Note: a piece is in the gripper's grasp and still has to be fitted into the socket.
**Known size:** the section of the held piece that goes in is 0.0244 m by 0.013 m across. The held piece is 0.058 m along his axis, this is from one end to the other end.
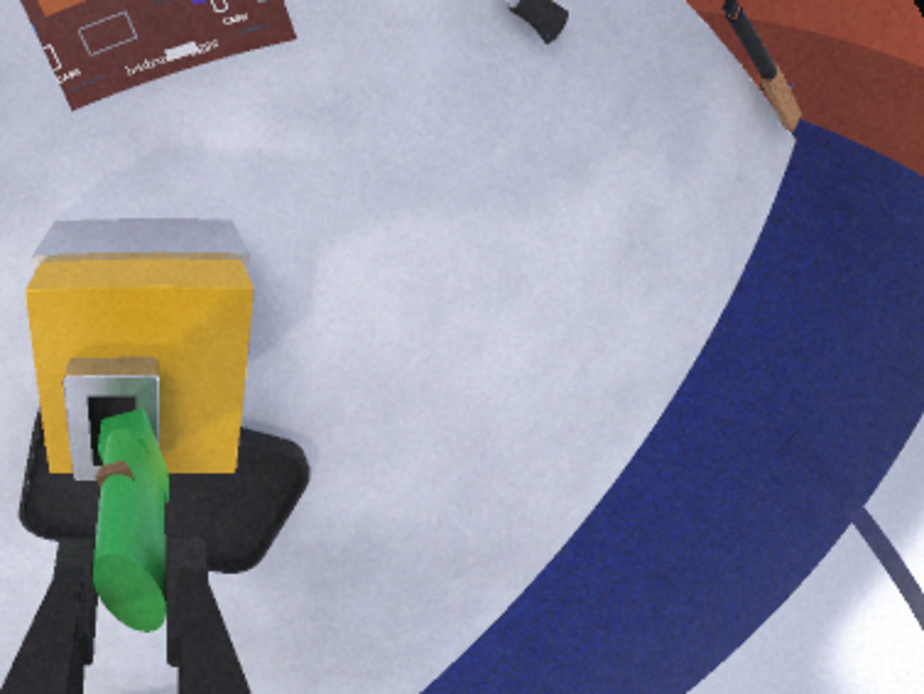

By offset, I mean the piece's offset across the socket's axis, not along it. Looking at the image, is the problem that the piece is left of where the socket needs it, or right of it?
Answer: It's right of it.
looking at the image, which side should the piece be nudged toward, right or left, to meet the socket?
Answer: left
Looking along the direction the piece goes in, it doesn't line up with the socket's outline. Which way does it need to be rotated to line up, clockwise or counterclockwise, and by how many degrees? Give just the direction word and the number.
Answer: clockwise 17
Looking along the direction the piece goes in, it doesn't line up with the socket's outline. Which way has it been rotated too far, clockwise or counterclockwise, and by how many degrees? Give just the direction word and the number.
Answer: counterclockwise 17
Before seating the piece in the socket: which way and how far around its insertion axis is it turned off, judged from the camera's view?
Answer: counterclockwise 17°
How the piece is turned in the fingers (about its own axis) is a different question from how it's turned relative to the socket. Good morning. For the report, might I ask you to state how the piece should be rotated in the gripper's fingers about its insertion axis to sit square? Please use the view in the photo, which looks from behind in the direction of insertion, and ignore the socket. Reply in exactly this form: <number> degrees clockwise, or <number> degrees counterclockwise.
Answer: 17 degrees clockwise
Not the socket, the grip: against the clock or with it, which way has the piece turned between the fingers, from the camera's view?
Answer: against
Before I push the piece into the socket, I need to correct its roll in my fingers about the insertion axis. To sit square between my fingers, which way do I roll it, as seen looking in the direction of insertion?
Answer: Clockwise
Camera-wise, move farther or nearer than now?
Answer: Nearer
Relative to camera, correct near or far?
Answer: Near
